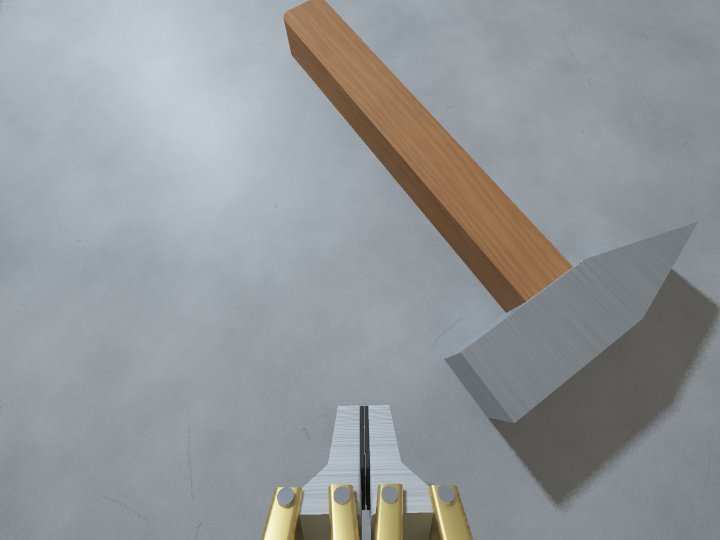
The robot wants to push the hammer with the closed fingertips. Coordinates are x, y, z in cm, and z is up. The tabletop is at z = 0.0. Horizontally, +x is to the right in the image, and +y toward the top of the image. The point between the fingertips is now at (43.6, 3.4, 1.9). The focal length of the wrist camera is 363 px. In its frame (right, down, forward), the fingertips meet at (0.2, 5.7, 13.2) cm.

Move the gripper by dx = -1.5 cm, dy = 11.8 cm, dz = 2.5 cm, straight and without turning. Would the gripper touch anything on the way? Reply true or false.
false

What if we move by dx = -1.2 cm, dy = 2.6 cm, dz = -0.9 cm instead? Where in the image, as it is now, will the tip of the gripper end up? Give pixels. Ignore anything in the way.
(335, 357)

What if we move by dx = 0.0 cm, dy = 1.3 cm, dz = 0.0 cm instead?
(364, 388)

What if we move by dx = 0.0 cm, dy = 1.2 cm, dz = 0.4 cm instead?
(364, 391)

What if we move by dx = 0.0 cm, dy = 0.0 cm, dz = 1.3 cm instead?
(364, 431)
